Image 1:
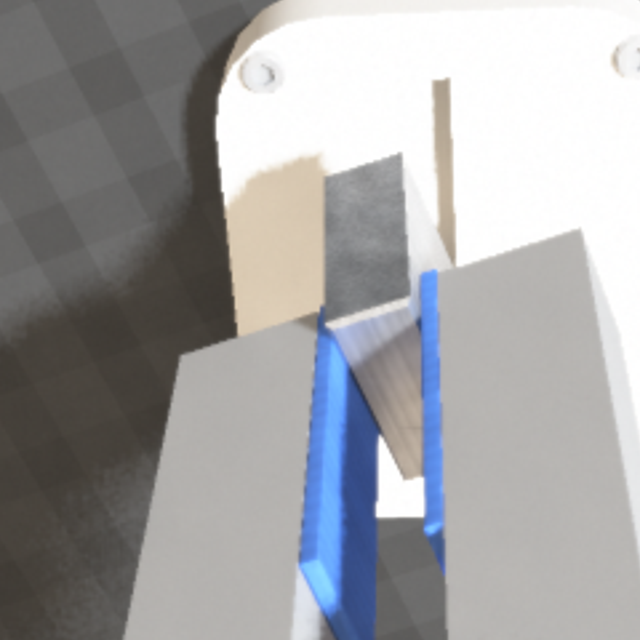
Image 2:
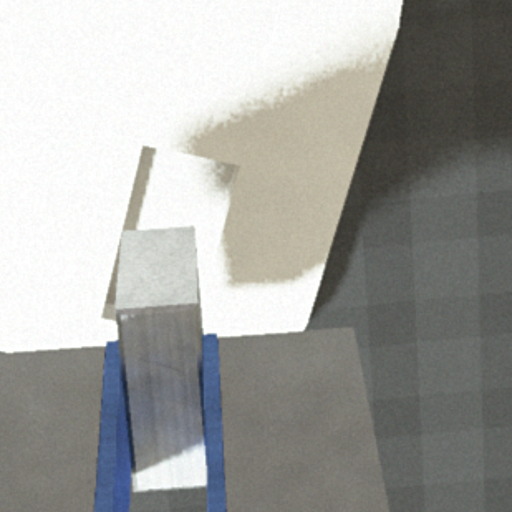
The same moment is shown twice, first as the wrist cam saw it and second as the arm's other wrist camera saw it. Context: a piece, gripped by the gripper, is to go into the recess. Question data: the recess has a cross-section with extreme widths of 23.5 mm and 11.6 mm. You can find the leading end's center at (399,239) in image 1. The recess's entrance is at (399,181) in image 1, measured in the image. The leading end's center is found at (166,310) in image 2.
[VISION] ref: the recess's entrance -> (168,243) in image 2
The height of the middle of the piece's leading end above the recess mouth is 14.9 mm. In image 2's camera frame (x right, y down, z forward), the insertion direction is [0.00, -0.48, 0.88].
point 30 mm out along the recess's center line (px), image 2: (167,372)
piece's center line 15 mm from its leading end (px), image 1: (404,332)
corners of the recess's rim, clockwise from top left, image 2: (142,144), (240,165), (193,337), (100,318)
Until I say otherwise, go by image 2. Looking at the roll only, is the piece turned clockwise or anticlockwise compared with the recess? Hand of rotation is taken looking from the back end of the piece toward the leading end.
anticlockwise
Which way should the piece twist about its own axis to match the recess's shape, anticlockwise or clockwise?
clockwise
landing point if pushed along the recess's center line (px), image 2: (166,251)
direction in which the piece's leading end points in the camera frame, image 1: [-0.03, -0.58, 0.81]
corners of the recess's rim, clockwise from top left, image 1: (338,82), (450,77), (457,275), (351,279)
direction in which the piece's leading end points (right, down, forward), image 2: [0.00, -0.37, 0.93]
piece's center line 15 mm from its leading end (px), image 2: (165,364)
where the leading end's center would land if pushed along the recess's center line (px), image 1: (399,173)
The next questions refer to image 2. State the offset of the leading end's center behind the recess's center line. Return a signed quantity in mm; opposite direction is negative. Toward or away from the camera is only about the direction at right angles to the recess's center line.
+1.0
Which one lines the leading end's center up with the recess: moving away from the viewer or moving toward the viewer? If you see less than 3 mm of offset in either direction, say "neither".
neither
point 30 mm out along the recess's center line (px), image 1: (398,326)
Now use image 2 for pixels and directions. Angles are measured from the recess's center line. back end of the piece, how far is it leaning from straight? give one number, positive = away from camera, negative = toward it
-7°
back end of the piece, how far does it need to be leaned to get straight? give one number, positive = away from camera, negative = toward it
+7°
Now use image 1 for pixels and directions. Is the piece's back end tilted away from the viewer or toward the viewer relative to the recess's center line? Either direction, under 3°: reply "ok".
away
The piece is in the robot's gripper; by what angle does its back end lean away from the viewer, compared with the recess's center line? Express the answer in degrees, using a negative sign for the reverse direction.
+7
